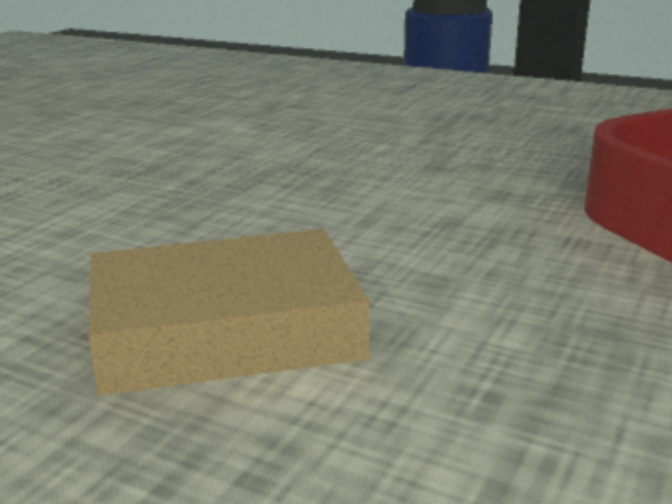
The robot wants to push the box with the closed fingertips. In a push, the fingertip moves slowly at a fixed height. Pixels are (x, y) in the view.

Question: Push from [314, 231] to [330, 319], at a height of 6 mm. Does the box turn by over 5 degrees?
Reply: Yes
